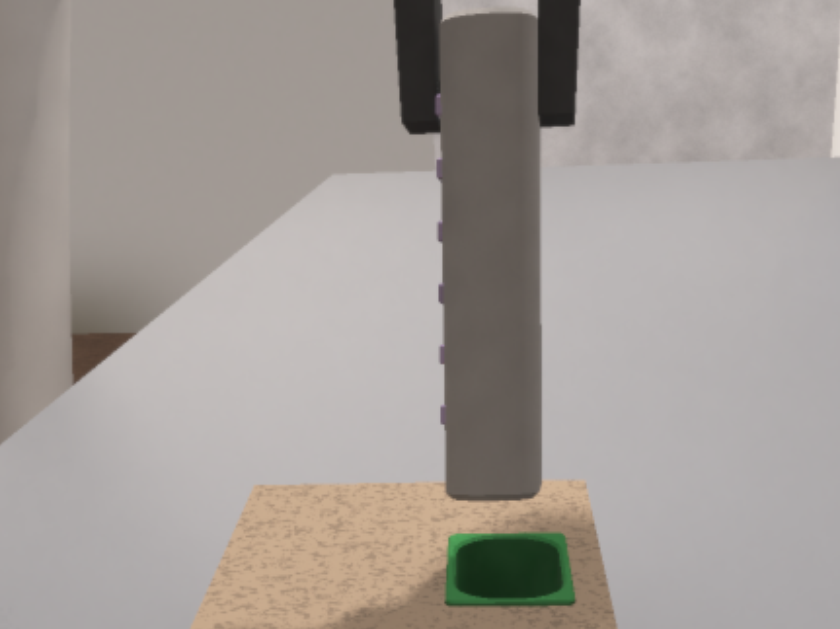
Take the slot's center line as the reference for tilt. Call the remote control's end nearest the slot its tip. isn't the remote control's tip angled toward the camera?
yes
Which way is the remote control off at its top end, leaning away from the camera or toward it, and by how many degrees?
Away from the camera, 13°
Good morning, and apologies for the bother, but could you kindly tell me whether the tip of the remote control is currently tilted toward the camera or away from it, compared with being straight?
Toward
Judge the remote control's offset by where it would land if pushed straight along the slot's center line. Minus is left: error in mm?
-3 mm
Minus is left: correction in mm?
3 mm
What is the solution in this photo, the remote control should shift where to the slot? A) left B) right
B
